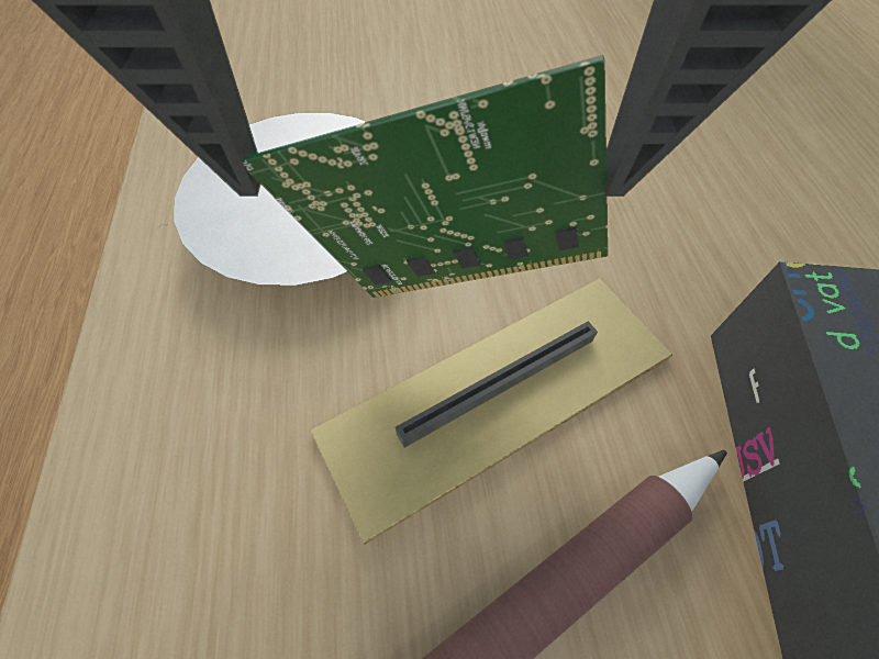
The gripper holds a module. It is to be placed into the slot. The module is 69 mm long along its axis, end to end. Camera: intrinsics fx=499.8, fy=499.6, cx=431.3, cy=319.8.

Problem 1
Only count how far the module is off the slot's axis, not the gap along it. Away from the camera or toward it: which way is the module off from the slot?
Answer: away

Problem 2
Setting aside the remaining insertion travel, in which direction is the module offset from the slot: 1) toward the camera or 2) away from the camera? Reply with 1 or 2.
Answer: 2

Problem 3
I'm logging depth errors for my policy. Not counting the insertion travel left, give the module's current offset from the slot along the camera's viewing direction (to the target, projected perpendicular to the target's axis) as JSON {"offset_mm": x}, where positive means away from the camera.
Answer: {"offset_mm": 19.4}

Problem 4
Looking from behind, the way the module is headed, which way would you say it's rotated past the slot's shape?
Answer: Clockwise.

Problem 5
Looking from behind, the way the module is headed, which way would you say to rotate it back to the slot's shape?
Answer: Counterclockwise.

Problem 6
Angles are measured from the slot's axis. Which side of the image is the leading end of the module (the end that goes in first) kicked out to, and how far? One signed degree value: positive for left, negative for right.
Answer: -15.9°

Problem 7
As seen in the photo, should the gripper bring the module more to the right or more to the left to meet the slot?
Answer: It should bring it more to the right.

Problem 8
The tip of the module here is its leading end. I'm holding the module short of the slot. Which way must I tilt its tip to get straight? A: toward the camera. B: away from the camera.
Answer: A
